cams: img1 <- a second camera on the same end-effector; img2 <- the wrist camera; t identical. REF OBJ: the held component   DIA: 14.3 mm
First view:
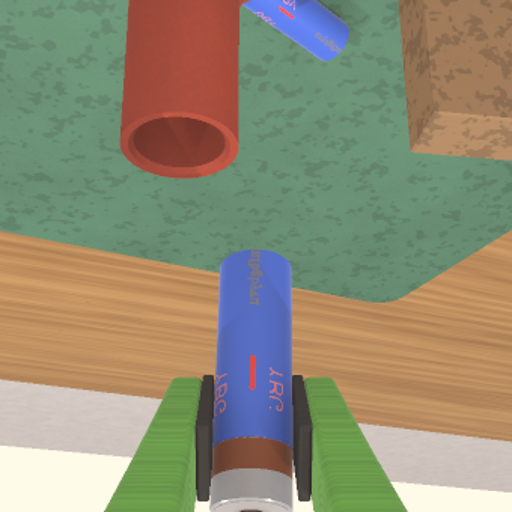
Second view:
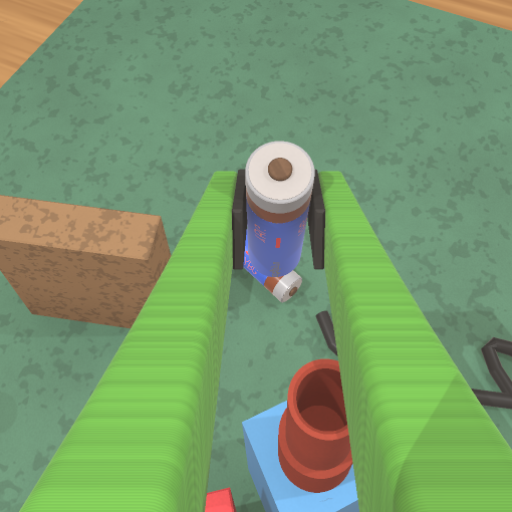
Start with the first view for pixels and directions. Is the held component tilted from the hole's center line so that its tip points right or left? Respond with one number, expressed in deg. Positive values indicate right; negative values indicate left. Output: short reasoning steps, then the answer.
Tip at (255, 268)
30 mm back along its center line: (253, 405)
If it were straight, that would be at (256, 414)
The difference has a component of 4.1 px left
At about 5.42 px/mm, that's 4.1 / 5.42 = 0.8 mm
Its tail end leans asin(0.8 / 30) = 2° that way, so its tip points right
Final answer: 2
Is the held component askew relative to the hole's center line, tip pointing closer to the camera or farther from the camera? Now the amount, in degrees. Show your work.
If it were straight, the held component would be seen about 65° from end-on
It's seen about 56° from end-on
Its tail end leans 65 - 56 = 9° closer to the camera, so its tip points farther from the camera
Final answer: 9° farther
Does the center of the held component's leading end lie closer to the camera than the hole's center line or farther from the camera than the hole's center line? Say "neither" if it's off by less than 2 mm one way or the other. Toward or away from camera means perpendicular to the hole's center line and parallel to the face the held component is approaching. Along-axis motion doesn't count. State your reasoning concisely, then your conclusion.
The first view: tip at (255, 268), hole at (179, 147)
The second view: tip at (274, 251), hole at (327, 398)
Let g be the gap along the axis, d the offset away from the first view's camera, and s the offset to the right in the first view
s ≈ 13.8 mm
In the first view it looks 22.8 mm out along the axis: 0.84 g + 0.55 d - 0.03 s = 22.8
In the second view it looks 32.2 mm out along the axis: 0.28 g + 0.93 d - 0.22 s = 32.2
Solving: g = 3.5 mm, d = 36.8 mm
Final answer: Farther
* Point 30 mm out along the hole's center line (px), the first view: (173, 321)
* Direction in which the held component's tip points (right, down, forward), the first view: [0.02, -0.87, 0.49]
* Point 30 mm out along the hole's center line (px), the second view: (336, 355)
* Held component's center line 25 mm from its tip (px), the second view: (276, 216)
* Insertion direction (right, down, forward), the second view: [0.00, 0.61, 0.79]
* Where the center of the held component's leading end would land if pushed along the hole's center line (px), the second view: (274, 258)
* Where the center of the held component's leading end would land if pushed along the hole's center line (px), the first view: (255, 250)
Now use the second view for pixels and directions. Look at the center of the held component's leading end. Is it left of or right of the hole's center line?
Left
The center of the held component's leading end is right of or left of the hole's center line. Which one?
Left
